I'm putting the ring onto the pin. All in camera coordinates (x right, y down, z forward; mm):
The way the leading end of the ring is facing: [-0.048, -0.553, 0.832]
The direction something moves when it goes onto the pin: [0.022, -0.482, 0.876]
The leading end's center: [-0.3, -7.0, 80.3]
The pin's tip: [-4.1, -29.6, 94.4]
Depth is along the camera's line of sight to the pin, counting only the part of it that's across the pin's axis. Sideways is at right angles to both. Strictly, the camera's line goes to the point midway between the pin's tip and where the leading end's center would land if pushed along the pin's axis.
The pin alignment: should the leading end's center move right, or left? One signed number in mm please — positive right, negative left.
-6
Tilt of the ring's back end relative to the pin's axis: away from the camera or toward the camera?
Away
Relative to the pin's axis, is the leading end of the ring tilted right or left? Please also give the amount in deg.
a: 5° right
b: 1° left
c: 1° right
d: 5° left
d
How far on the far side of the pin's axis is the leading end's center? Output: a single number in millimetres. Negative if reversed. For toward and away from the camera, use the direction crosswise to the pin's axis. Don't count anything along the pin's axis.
+12
